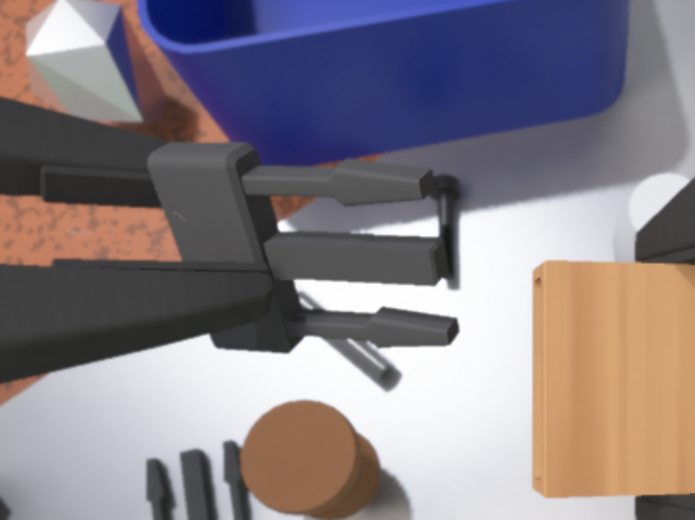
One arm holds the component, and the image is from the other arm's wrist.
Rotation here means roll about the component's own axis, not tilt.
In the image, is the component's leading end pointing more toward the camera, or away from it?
toward
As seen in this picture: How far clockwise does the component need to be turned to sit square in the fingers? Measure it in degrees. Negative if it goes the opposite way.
-30
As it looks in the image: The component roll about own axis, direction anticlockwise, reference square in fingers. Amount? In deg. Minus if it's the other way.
-30
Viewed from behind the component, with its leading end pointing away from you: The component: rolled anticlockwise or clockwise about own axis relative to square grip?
anticlockwise
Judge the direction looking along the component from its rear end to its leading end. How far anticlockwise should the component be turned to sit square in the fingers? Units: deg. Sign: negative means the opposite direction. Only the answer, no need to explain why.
-30
